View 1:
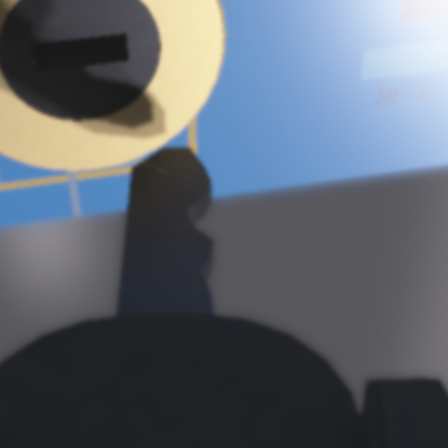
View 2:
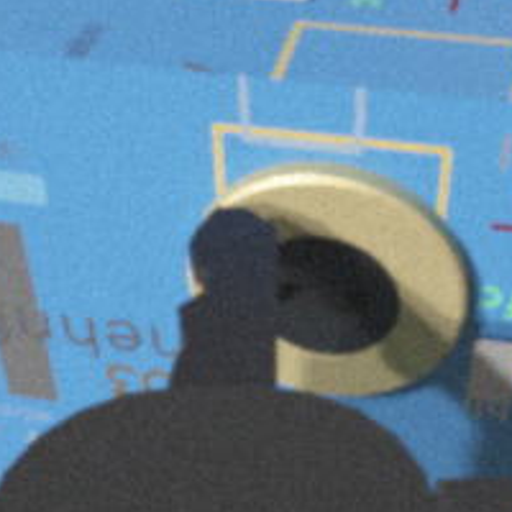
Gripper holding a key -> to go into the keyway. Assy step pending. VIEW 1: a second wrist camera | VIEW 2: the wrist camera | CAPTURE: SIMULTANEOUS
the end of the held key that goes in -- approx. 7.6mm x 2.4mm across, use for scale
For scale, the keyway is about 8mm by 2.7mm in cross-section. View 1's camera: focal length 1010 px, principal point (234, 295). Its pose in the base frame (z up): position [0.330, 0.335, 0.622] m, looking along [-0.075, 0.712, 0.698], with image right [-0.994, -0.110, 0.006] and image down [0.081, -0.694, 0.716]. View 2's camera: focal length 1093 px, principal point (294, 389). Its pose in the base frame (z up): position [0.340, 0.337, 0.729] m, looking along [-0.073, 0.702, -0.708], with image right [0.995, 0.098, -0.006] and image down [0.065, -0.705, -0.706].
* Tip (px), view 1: (177, 157)
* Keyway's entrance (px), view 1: (80, 52)
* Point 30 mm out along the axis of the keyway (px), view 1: (130, 298)
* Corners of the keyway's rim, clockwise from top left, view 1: (30, 43), (126, 32), (129, 60), (34, 72)
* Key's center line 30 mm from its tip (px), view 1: (162, 424)
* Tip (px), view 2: (231, 218)
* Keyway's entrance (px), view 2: (323, 298)
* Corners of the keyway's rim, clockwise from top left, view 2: (279, 280), (369, 291), (367, 315), (279, 304)
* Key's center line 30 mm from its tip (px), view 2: (214, 507)
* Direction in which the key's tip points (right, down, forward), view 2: [-0.01, -0.70, 0.71]
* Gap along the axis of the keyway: 3.0 mm
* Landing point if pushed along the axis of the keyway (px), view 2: (239, 197)
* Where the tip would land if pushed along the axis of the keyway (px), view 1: (171, 137)

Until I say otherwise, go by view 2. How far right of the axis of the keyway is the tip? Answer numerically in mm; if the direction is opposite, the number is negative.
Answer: -9.5

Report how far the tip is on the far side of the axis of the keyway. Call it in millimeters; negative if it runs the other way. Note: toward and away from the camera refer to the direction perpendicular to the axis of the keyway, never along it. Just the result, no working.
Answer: -7.5

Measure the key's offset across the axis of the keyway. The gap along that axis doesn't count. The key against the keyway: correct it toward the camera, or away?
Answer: away

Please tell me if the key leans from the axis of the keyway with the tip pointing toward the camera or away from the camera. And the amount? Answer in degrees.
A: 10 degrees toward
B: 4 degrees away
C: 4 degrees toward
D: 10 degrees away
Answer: B

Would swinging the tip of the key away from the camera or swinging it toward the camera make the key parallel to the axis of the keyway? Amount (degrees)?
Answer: Toward, 4 degrees
